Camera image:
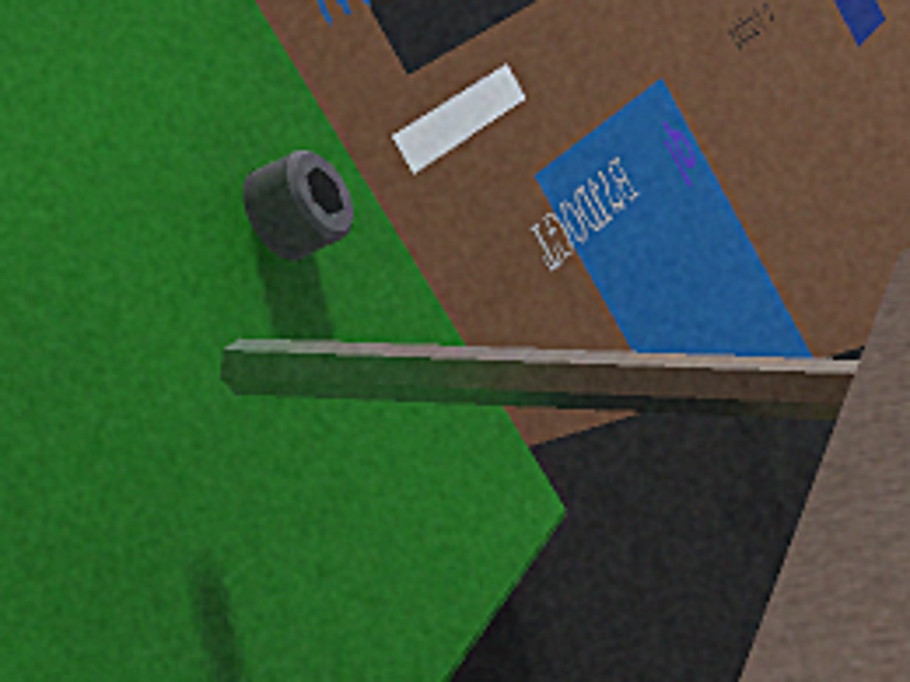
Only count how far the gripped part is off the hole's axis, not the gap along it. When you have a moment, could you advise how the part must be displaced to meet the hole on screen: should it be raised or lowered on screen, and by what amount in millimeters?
Raised, 6.9 mm
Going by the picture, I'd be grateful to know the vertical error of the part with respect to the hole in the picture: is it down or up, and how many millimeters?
Down, 6.9 mm
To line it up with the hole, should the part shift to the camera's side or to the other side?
the other side
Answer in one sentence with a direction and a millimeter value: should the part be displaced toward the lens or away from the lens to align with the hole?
It should be displaced 18.8 mm away from the lens.
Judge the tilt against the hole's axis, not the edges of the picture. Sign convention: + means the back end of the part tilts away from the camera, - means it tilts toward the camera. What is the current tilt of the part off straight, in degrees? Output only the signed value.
-8
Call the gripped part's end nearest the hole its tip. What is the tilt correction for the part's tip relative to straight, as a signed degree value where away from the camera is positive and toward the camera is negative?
-8°
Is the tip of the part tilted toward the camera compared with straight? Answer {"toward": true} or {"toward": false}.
{"toward": false}
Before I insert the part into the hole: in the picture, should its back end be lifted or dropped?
Lifted
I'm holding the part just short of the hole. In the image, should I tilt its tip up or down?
Down
